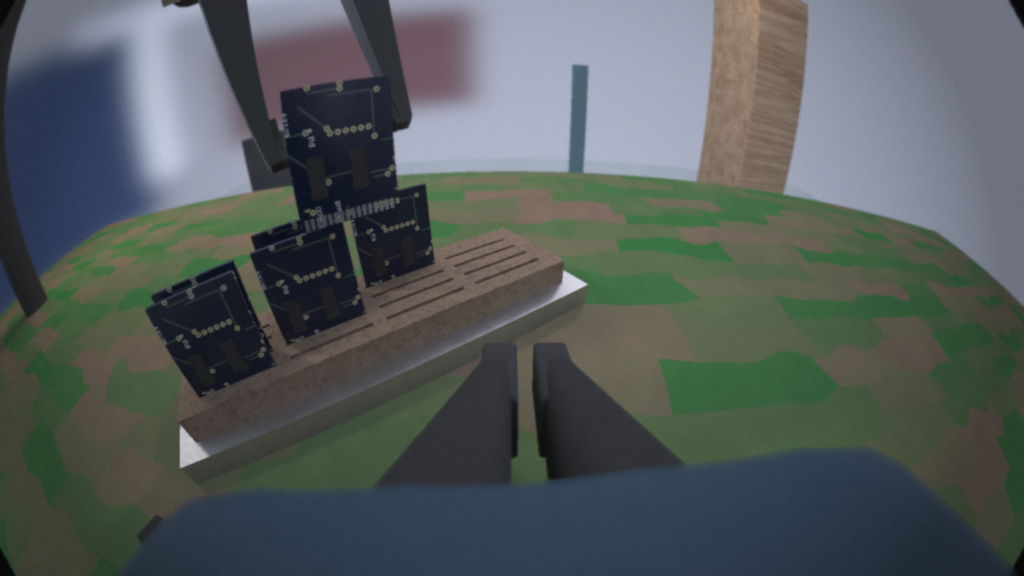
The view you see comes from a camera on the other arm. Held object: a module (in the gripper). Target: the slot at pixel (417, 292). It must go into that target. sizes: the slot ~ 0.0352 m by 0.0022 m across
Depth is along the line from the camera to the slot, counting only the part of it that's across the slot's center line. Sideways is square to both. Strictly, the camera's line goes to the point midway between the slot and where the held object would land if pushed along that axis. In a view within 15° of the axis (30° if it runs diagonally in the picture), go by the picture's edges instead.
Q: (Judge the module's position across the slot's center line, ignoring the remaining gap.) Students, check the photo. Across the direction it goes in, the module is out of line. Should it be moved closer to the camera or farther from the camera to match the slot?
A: Farther
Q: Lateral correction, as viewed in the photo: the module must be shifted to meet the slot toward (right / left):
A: Right
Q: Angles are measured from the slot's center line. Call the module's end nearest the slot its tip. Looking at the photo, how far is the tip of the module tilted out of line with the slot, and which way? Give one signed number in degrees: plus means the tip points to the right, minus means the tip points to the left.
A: -2°
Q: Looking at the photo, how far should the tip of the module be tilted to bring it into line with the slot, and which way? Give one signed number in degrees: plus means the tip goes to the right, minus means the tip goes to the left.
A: 2°
